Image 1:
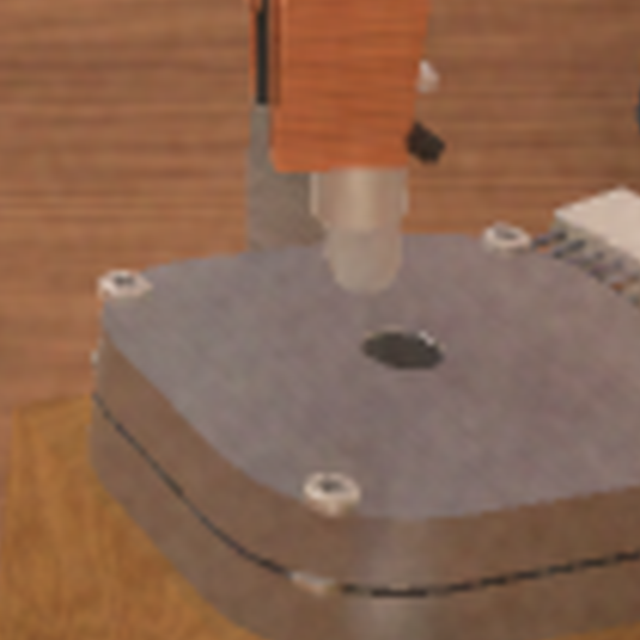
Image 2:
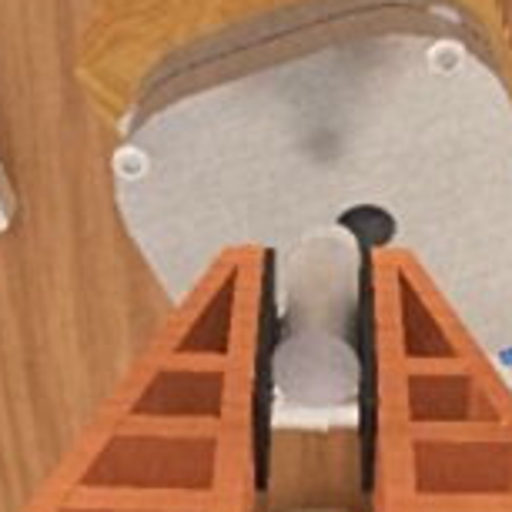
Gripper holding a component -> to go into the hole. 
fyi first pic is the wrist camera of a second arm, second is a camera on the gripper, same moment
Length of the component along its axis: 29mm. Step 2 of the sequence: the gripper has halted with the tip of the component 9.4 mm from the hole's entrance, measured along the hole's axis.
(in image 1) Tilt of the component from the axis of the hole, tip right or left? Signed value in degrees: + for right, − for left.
+12

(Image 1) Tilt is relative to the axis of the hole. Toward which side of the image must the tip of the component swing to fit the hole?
Left

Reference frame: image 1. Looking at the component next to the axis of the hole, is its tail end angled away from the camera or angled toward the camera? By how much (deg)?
Toward, 7 degrees

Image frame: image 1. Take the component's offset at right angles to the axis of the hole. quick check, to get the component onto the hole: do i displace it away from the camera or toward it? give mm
away from the camera, 6.0 mm

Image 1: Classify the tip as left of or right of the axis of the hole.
Left

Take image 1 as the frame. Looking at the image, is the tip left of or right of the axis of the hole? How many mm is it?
Left, 4.3 mm

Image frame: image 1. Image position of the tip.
[366, 278]

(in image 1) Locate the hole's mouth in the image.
[403, 349]

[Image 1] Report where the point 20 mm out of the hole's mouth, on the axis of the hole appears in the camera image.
[433, 154]

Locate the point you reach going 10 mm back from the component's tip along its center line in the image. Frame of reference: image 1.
[358, 182]

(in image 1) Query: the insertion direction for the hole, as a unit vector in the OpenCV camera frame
[-0.09, 0.91, 0.40]

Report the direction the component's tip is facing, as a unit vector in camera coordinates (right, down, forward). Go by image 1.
[0.13, 0.87, 0.48]

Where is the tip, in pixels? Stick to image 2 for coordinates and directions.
[329, 242]

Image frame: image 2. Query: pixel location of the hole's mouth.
[365, 229]

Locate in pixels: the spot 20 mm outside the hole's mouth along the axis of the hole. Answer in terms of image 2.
[373, 337]

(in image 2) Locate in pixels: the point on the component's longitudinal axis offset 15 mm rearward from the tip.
[322, 303]

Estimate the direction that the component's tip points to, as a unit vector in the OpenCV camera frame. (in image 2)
[0.05, -0.47, 0.88]

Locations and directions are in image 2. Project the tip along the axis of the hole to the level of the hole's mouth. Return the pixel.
[328, 195]

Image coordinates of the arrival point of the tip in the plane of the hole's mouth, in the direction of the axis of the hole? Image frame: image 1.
[353, 370]
